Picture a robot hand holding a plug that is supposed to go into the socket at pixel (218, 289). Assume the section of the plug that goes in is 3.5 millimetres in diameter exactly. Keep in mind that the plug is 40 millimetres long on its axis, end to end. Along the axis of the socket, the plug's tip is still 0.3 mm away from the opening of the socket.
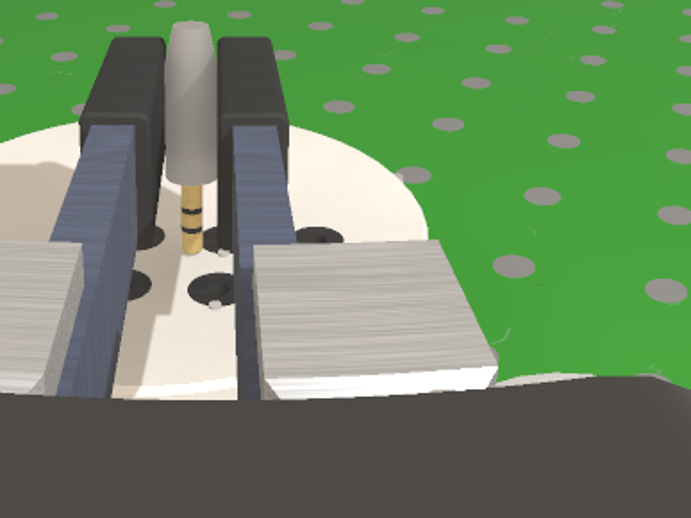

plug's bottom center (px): x=192, y=251
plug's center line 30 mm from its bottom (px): x=191, y=83
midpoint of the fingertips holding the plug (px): x=191, y=92
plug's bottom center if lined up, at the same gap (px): x=217, y=287
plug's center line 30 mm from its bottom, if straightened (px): x=186, y=88
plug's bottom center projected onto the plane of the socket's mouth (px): x=192, y=252
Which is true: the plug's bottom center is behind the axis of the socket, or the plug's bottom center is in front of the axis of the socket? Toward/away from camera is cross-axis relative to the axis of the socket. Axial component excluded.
behind
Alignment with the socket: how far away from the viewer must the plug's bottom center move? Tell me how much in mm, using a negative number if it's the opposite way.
-11.3
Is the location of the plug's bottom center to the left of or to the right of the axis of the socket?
left
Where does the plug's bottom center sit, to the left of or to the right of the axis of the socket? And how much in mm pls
left, 3.9 mm
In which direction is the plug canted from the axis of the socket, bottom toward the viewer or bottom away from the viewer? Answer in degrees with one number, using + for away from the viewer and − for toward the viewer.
-5
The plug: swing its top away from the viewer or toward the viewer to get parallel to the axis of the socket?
toward
